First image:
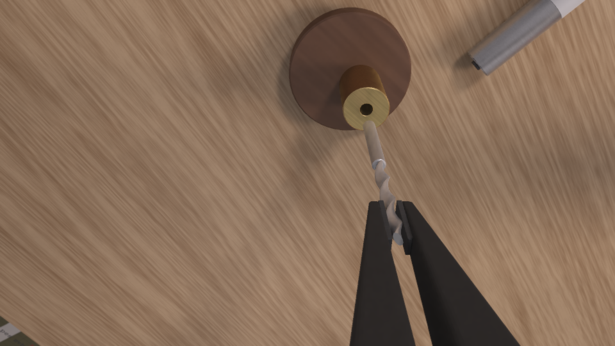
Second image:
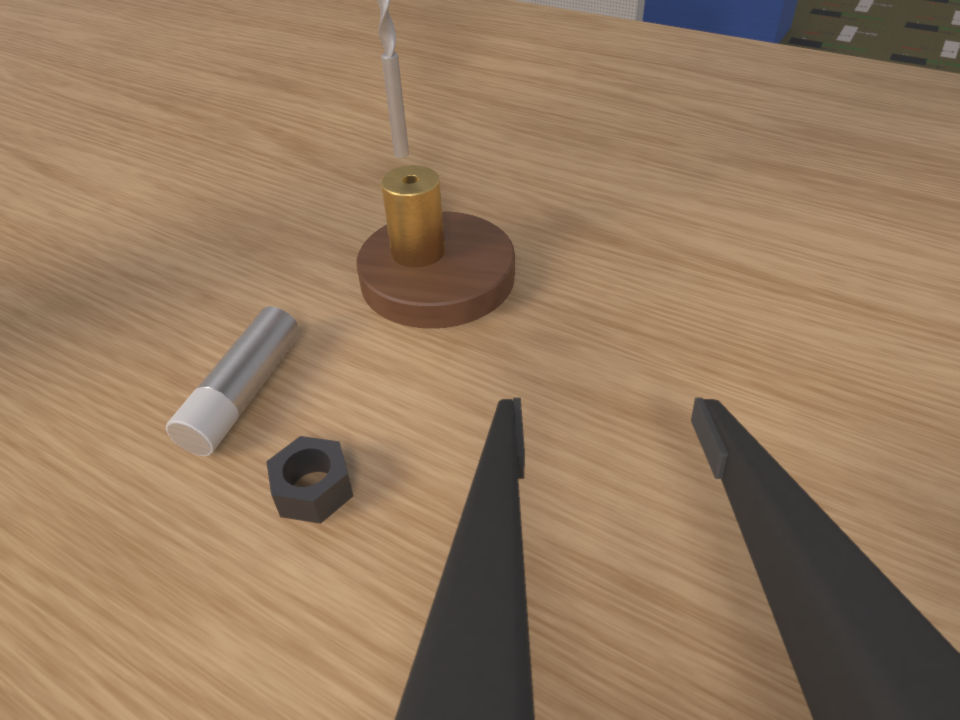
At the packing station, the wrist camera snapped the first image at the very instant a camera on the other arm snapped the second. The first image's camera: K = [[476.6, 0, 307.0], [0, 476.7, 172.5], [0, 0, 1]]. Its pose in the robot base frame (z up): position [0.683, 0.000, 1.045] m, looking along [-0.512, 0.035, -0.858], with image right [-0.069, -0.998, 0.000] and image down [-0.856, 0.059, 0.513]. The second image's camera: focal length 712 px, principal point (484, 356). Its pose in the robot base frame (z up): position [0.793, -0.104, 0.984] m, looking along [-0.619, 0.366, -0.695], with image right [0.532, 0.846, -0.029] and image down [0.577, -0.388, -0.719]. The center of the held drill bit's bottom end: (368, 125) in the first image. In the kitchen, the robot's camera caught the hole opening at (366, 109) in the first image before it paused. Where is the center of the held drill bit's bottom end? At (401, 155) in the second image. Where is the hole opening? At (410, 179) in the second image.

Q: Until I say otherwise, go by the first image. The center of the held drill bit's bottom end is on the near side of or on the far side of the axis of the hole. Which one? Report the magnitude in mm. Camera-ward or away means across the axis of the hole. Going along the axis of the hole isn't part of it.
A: Far side, 3.8 mm
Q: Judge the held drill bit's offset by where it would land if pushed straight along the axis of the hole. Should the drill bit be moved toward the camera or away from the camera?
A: toward the camera
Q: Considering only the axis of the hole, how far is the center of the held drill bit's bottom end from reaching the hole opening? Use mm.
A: 6.6 mm
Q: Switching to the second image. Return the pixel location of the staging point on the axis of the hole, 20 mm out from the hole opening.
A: (403, 120)
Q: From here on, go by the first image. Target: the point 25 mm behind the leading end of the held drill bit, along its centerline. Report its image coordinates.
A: (376, 156)
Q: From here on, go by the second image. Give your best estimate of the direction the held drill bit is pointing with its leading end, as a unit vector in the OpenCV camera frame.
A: [0.03, 0.72, 0.69]
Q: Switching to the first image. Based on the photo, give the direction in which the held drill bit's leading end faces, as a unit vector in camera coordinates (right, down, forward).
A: [0.00, -0.51, 0.86]
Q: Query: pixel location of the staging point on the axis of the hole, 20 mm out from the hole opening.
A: (372, 131)
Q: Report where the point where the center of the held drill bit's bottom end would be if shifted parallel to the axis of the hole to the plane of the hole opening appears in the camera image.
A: (367, 118)
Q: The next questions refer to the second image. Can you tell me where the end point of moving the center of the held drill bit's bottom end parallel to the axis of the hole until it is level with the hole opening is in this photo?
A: (403, 174)
